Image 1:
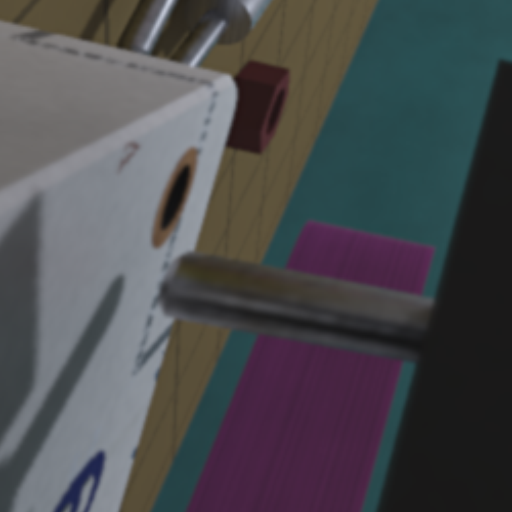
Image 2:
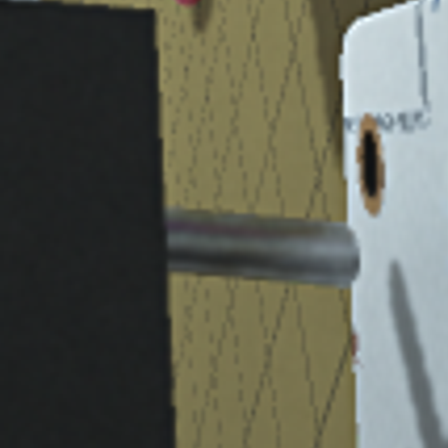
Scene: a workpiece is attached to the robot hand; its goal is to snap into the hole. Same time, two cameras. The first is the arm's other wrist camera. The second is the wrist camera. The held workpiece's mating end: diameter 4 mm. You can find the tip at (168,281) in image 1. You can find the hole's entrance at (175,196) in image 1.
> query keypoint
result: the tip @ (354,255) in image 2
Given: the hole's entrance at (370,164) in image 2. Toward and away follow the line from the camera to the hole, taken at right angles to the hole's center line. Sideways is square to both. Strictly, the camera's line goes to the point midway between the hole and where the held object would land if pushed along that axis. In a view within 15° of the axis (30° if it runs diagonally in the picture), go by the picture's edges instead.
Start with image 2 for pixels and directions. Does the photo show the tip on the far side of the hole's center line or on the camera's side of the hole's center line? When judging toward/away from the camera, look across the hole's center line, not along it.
Camera's side

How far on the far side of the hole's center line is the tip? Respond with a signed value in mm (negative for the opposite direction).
-3.1

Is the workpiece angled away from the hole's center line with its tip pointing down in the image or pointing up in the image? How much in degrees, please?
Up, 0.3°

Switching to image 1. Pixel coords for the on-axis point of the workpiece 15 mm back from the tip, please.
(409,327)

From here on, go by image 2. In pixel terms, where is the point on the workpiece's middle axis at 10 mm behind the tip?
(212,243)

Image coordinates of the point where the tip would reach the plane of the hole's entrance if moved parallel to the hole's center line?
(388,259)

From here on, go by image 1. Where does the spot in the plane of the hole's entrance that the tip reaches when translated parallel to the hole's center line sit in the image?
(127,273)
